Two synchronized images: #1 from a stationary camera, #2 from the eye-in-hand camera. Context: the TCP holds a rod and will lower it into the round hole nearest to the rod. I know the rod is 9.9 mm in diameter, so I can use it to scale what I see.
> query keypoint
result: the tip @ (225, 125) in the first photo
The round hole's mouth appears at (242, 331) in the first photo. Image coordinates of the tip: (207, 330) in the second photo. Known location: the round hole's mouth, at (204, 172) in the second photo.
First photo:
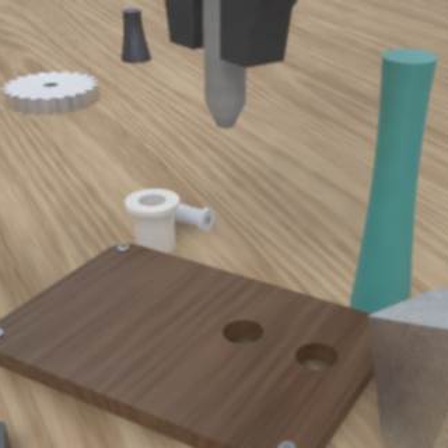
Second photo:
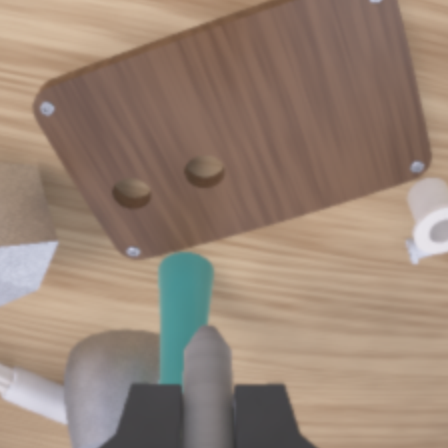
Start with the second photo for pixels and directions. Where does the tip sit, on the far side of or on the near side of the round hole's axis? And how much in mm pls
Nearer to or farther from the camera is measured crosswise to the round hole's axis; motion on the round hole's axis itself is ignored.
3 mm to the near side

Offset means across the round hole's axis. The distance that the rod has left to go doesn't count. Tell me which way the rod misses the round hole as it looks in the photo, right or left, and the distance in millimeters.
Right, 1 millimeter

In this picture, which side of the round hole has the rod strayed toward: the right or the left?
It has strayed toward the right.

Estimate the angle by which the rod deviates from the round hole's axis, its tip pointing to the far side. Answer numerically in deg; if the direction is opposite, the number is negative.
-2
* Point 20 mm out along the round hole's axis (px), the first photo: (242, 273)
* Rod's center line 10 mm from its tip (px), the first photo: (225, 83)
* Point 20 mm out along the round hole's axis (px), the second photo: (204, 216)
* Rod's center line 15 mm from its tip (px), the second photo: (207, 389)
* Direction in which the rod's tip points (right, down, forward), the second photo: [0.00, -0.52, 0.86]
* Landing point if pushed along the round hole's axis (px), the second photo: (208, 162)
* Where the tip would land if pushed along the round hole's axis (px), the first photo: (231, 334)

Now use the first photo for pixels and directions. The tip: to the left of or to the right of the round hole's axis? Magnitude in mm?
3 mm left

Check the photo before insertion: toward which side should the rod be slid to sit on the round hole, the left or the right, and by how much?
The right, 3 mm
